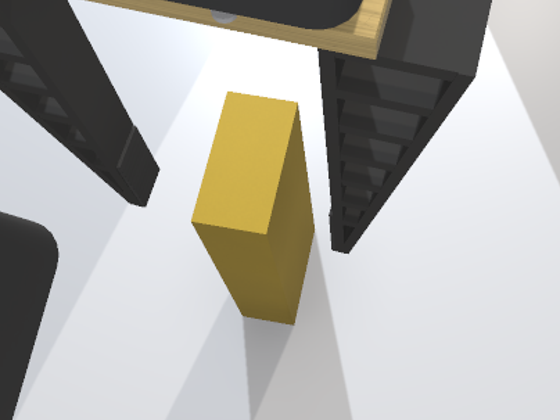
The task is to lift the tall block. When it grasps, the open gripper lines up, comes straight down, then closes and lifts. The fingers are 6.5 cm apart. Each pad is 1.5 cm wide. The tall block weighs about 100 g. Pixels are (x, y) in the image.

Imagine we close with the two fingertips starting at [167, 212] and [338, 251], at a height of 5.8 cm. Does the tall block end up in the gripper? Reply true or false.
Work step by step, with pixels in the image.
Way in: clear.
The fingers overlap it by 5.0 cm from their tips.
Width at the pads: 2.3 cm
Once gripped, the pads press on it head-on.
Weight: about 100 g
Center of mass: [265, 226], 0.5 cm horizontally from the middle of where it's gripped
The pads can hold that.
Answer: true
